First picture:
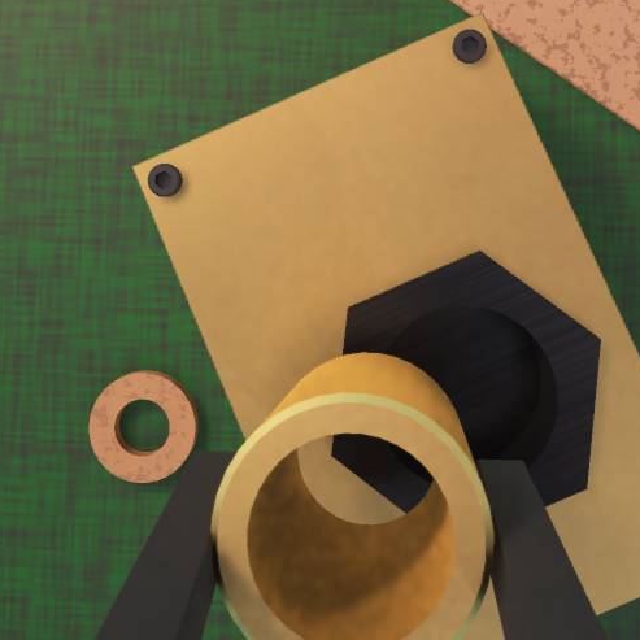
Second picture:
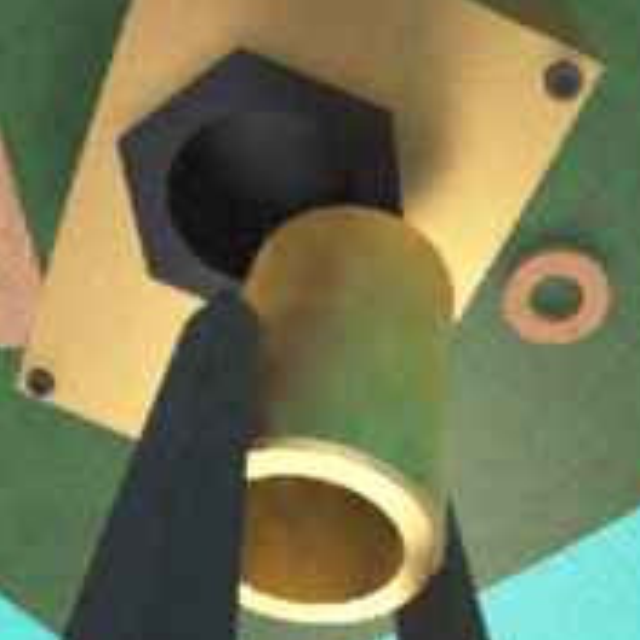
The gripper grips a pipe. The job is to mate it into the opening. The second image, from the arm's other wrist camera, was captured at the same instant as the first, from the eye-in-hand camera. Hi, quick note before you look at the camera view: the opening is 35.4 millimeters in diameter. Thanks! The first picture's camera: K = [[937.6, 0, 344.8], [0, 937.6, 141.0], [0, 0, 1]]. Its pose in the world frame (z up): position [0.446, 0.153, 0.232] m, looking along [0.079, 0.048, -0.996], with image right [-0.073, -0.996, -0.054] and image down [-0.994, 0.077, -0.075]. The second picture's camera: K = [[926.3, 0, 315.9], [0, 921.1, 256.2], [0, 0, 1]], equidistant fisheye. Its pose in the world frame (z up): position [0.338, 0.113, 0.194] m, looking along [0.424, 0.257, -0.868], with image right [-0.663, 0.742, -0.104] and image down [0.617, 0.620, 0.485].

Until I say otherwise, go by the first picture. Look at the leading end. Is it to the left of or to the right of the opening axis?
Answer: Left
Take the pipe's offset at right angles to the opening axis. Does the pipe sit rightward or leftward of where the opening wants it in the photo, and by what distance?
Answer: Leftward, 18.5 mm
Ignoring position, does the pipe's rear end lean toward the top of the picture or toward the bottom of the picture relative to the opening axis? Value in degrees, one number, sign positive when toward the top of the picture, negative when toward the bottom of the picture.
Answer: 3
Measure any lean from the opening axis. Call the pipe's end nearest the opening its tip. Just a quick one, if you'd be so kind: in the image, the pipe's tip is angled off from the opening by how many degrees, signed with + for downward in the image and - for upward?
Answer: +3°
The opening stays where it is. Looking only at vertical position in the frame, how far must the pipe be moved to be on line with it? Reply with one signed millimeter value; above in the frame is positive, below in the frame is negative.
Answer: +6.4 mm
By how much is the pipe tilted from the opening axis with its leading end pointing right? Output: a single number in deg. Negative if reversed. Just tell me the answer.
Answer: 0
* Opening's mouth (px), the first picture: [465, 397]
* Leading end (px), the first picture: [367, 451]
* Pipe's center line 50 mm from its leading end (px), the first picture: [352, 529]
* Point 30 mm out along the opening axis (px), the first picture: [479, 434]
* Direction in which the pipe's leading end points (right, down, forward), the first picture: [0.06, 0.13, 0.99]
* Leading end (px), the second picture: [351, 296]
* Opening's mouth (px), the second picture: [261, 201]
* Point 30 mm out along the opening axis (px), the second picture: [231, 287]
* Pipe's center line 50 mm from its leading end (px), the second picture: [308, 517]
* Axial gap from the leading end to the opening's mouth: 16.3 mm
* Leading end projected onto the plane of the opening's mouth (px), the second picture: [358, 249]
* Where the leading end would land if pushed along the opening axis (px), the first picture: [370, 429]
